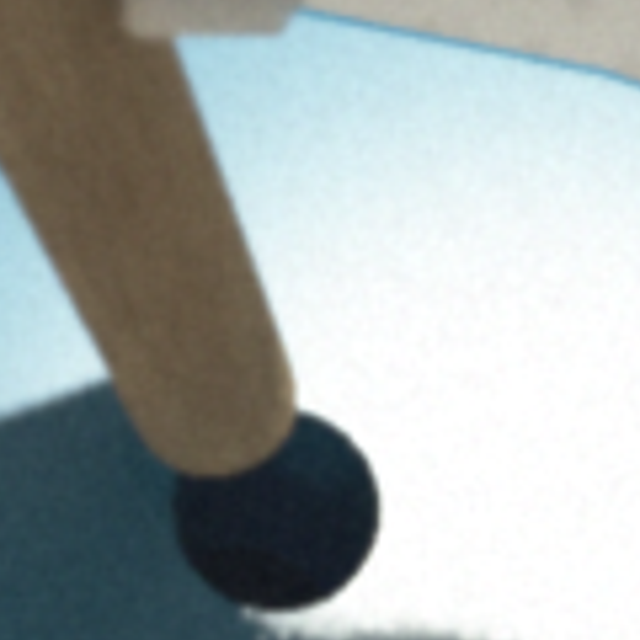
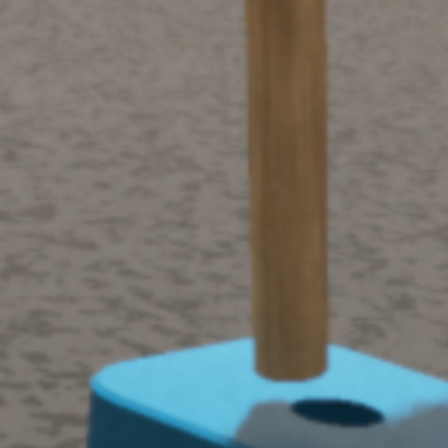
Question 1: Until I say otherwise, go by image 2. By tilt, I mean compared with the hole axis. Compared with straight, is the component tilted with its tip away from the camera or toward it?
It's tilted with its tip away from the camera.
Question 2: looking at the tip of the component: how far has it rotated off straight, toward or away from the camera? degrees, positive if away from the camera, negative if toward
+8°
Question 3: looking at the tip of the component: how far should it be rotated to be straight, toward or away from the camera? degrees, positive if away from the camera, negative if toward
-8°
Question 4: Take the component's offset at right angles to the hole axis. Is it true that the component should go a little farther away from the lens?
Yes
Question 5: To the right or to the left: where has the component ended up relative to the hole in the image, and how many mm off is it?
To the left, 5.9 mm
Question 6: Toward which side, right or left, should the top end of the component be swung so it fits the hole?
right
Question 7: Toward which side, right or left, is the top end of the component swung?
left
